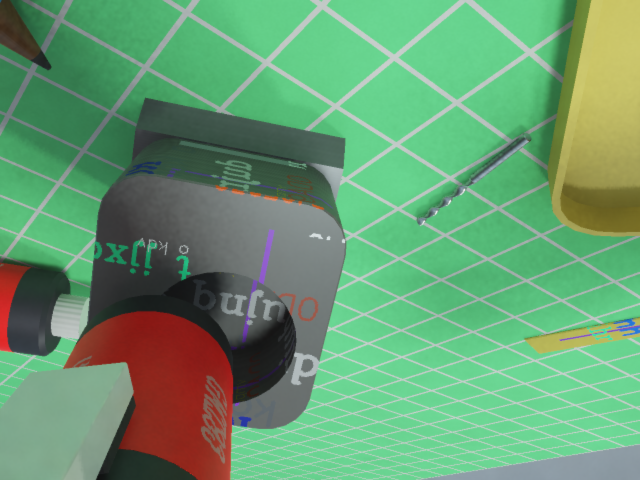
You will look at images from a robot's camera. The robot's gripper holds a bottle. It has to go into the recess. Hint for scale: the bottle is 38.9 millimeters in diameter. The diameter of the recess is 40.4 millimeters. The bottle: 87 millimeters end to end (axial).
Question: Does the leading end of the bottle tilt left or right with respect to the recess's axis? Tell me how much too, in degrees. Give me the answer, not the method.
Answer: left, 2°
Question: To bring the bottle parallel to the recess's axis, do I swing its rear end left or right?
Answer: left
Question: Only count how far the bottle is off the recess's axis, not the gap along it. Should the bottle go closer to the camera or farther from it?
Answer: Closer
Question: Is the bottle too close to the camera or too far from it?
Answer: Too far
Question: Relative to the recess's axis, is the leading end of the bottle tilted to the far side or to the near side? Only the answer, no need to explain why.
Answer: far side
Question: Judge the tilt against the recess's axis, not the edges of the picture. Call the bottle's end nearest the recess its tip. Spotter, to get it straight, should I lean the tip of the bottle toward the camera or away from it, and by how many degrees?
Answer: Toward the camera, 3°
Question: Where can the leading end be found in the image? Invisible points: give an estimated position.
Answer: (155,362)
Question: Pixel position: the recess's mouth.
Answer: (220,341)
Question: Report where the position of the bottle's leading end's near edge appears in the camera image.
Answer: (169,300)
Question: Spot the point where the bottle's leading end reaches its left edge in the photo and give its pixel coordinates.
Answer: (85,349)
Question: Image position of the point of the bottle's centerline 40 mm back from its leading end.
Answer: (129,466)
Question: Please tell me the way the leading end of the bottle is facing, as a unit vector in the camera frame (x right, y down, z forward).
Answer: [-0.12, -0.32, 0.94]
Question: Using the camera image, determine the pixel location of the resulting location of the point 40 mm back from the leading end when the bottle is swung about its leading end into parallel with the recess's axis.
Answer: (119,474)
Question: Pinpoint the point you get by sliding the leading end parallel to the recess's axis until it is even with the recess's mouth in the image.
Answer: (161,344)
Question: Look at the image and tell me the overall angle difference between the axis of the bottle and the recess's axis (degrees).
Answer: 4°
